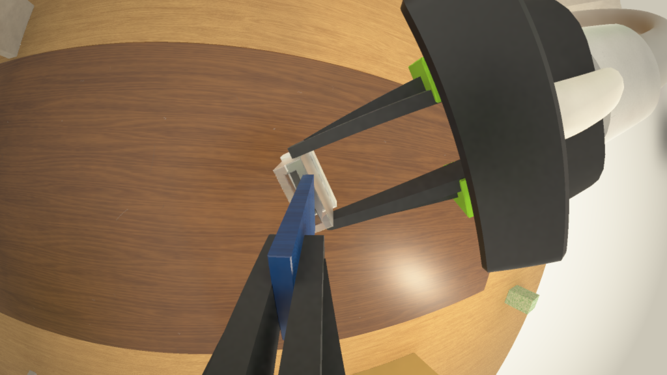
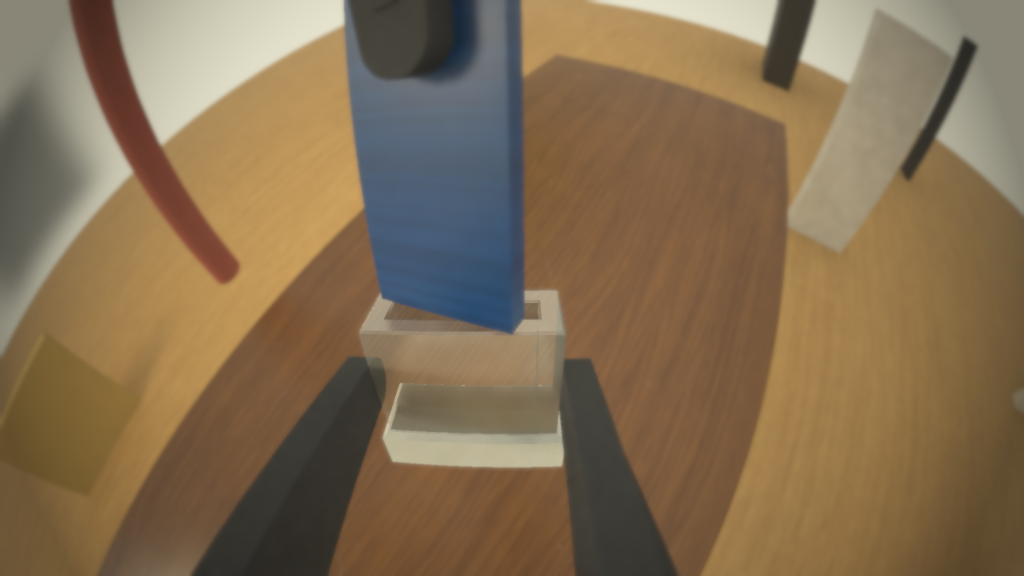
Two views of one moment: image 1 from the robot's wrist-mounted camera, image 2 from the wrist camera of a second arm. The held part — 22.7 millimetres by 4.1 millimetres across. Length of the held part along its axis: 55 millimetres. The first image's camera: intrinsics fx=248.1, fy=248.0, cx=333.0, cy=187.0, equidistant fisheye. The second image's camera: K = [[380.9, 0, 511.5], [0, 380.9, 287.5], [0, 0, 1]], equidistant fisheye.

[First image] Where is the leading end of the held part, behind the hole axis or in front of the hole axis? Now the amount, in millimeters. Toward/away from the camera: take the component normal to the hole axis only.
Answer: 0.3 mm behind

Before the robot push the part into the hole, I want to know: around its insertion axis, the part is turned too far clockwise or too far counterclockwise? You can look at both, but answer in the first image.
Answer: Too far clockwise
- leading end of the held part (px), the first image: (309, 203)
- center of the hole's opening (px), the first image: (303, 199)
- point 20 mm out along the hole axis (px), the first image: (296, 221)
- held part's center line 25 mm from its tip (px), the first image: (301, 233)
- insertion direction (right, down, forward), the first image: [-0.01, -0.30, 0.96]
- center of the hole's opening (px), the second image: (462, 309)
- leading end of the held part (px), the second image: (448, 308)
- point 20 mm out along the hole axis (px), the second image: (450, 180)
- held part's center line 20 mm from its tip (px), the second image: (433, 175)
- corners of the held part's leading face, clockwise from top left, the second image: (382, 299), (398, 287), (524, 319), (512, 335)
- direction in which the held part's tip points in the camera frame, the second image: [0.02, 0.86, 0.51]
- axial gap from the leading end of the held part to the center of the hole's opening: 1.3 mm
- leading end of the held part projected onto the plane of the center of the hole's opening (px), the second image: (449, 316)
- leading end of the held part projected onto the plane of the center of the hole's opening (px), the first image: (309, 202)

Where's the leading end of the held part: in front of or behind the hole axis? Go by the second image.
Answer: in front

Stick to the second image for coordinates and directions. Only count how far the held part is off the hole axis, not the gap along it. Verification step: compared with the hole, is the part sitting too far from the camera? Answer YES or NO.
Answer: NO
